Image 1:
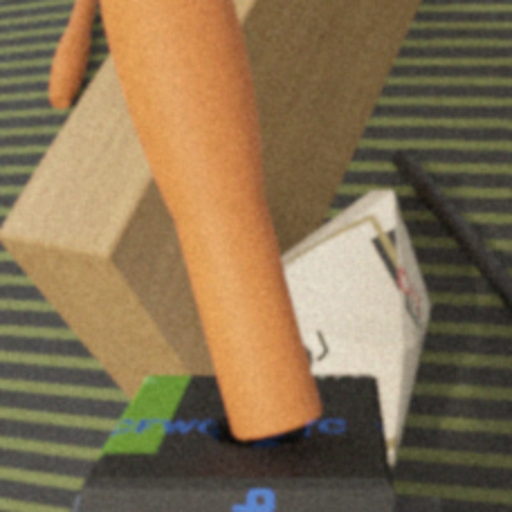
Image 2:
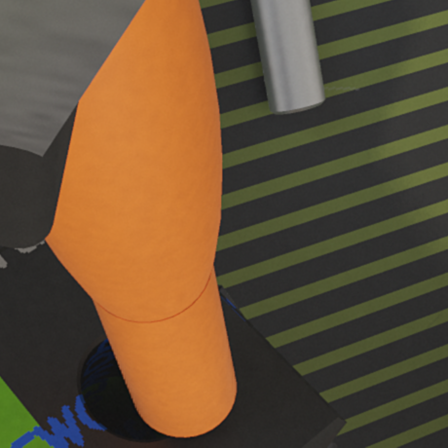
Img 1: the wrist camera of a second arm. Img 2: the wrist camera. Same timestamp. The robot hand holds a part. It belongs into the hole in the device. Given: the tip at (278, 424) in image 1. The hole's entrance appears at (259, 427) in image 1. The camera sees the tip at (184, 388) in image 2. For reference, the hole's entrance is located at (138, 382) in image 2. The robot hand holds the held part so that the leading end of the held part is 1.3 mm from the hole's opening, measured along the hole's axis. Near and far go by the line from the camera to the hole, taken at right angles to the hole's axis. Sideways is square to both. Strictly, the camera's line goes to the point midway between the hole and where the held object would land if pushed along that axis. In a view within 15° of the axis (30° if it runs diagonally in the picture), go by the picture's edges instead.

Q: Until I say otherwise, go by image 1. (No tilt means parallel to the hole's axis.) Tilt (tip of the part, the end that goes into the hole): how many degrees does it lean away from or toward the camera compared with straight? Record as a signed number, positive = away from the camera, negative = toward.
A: -12°
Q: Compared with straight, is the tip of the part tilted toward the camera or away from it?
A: The tip is tilted 12° toward the camera.
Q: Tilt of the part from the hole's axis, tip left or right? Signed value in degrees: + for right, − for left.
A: 14
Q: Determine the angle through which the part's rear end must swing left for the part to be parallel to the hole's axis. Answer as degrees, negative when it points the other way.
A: -14
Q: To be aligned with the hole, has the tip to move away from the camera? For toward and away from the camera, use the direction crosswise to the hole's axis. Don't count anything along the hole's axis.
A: Yes
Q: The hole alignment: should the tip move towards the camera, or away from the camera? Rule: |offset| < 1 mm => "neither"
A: Away
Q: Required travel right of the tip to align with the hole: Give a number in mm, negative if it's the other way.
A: -2
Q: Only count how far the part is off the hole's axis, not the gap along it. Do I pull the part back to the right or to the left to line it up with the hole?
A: left
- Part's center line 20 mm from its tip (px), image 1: (220, 208)
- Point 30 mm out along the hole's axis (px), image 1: (251, 99)
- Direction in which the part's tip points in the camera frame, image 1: [0.26, 0.96, 0.08]
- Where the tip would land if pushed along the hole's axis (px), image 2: (180, 396)
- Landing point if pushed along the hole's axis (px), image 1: (279, 438)
